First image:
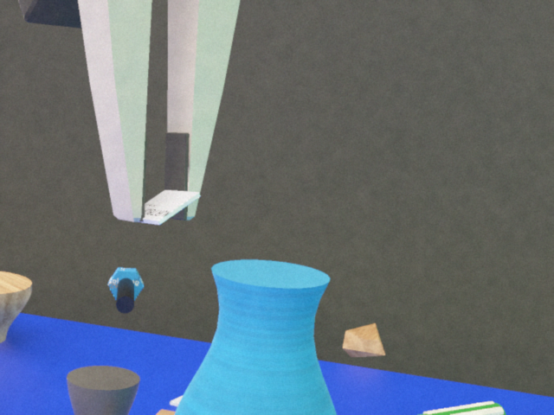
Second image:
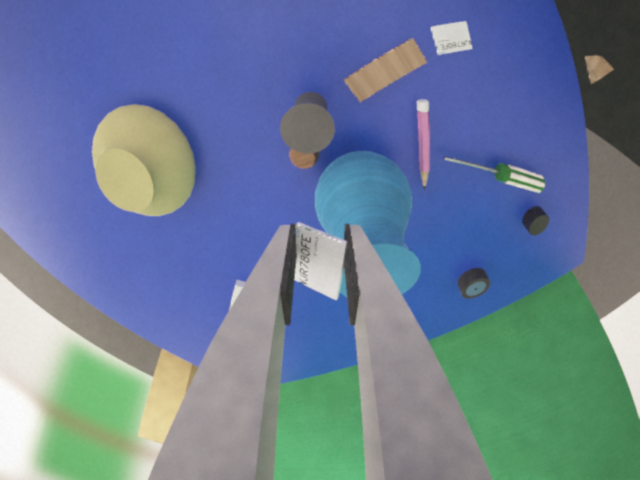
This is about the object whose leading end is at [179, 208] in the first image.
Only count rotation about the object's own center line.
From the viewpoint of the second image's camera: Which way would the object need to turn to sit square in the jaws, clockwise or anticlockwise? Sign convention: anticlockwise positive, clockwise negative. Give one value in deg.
31
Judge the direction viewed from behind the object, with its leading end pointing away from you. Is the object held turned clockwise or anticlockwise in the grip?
clockwise
